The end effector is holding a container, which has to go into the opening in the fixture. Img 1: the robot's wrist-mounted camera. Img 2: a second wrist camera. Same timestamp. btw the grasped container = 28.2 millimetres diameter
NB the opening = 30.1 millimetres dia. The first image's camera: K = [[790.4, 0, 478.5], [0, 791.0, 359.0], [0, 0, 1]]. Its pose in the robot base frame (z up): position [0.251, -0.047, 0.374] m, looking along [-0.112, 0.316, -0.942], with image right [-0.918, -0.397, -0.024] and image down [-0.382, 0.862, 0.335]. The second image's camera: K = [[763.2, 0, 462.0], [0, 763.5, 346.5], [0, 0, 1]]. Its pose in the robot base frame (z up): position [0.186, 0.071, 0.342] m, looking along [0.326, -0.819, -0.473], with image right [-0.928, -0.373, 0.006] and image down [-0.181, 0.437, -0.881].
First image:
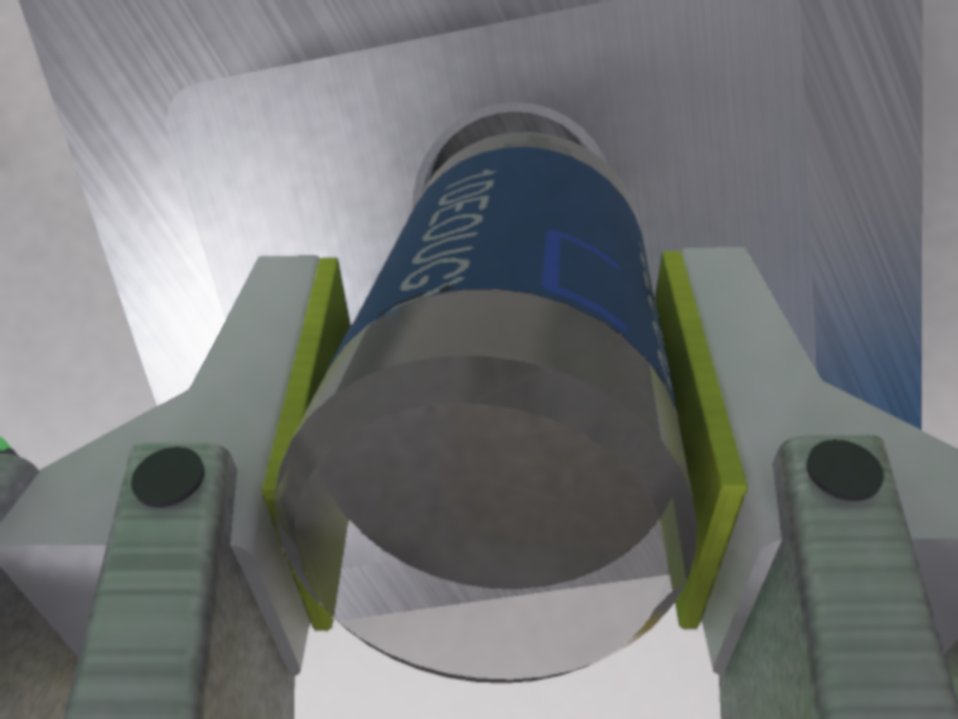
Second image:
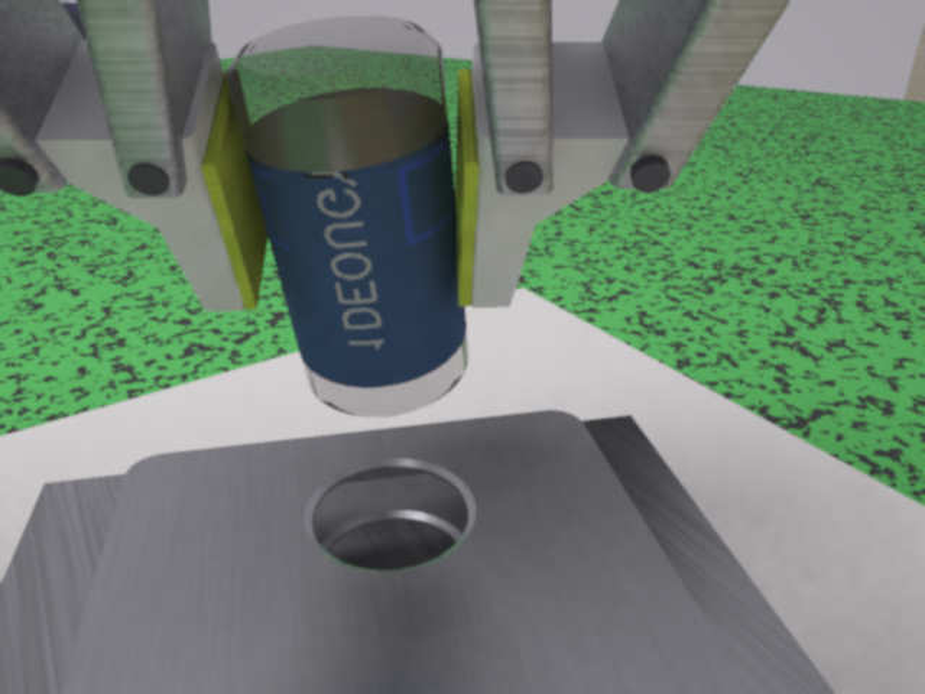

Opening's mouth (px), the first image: (513, 209)
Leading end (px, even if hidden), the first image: (525, 241)
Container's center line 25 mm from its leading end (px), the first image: (511, 337)
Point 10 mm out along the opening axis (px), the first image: (514, 219)
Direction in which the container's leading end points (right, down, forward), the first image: [0.11, -0.50, 0.86]
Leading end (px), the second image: (389, 368)
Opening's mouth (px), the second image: (390, 509)
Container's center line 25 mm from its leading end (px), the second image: (367, 245)
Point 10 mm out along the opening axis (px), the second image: (388, 467)
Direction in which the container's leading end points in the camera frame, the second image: [0.07, 0.78, 0.63]
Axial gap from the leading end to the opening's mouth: 30.8 mm
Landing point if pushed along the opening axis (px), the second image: (395, 507)
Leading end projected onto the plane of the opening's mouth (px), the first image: (519, 204)

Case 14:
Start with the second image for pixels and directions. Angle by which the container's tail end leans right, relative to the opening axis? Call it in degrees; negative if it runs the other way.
-6

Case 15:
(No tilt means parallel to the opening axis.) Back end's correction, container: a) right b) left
a

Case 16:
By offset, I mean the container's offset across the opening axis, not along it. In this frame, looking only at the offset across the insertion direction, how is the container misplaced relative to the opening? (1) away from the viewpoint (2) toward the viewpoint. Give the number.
1

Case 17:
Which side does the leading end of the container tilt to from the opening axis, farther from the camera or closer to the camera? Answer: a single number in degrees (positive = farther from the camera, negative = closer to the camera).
10

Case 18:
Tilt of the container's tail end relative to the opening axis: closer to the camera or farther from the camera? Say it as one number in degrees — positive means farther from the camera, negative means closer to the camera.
-10
